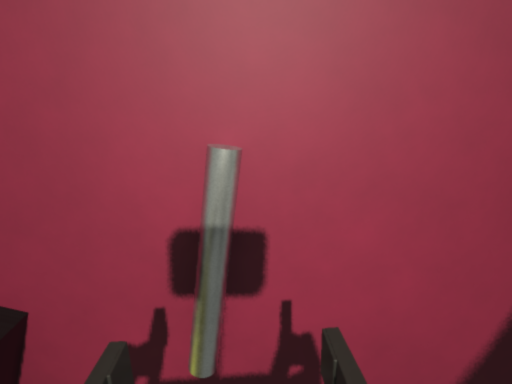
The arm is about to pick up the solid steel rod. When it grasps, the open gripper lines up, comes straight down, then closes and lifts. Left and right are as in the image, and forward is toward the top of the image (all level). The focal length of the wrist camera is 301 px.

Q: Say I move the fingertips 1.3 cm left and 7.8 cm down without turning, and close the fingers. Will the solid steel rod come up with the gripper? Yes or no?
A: Yes
